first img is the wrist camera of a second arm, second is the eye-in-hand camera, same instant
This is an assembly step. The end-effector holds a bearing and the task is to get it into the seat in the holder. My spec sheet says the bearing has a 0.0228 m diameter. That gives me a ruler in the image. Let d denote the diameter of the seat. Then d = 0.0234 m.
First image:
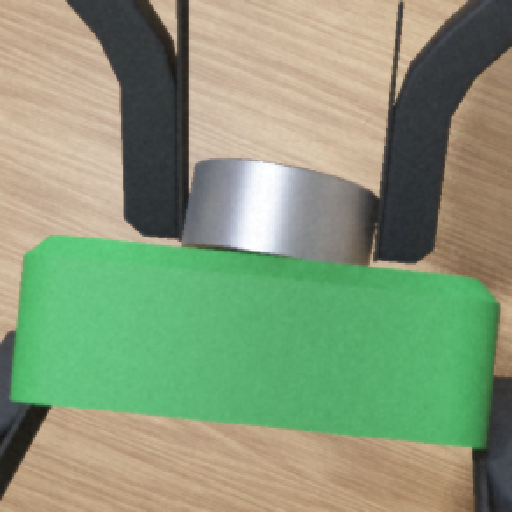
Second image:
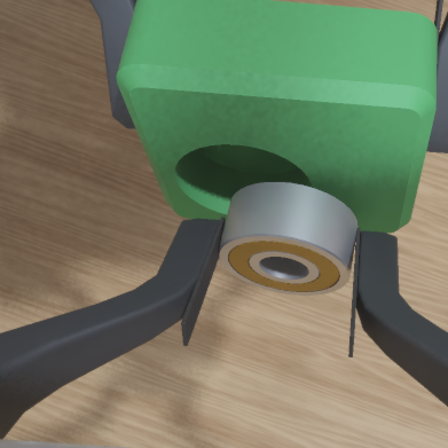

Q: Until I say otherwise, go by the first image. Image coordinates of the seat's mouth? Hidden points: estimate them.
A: (341, 288)
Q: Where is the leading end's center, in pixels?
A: (274, 264)
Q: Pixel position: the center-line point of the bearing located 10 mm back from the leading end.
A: (288, 183)
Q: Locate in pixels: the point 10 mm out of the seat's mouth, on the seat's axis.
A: (349, 202)
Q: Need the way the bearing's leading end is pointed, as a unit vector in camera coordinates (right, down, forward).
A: [-0.17, 0.98, 0.03]
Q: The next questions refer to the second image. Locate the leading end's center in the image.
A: (294, 218)
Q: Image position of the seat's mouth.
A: (244, 185)
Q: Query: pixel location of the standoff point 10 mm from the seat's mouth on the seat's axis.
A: (236, 236)
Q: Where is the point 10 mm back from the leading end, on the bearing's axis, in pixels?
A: (284, 268)
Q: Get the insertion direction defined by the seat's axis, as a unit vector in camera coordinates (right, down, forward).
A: [0.05, -0.90, 0.42]
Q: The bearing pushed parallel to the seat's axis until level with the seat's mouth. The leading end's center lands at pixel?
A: (295, 205)
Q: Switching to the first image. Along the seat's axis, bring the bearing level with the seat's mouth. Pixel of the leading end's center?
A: (272, 285)
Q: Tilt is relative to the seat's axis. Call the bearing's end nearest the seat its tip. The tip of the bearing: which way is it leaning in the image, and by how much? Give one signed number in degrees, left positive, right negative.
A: 4°
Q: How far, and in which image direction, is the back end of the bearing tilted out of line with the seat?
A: 4° to the right
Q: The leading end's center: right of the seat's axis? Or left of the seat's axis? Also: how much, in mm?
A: 8 mm left
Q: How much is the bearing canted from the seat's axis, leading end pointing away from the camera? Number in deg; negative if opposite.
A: 0
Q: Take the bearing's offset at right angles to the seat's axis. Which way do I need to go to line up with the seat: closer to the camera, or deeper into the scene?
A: Closer to the camera.
